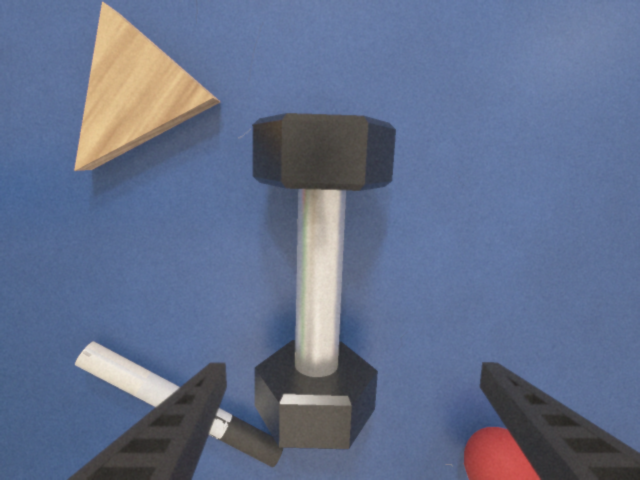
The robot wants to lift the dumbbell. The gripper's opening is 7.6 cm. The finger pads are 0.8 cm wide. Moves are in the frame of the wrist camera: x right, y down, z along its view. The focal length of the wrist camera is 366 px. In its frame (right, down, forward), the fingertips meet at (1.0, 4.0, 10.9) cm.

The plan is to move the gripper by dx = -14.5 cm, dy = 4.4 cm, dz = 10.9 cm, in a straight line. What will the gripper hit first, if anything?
Nothing

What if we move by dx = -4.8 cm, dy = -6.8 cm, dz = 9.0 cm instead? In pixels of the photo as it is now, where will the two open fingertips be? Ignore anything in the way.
(180, 188) and (320, 188)

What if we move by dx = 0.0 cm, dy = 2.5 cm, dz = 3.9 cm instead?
(250, 401) and (438, 401)
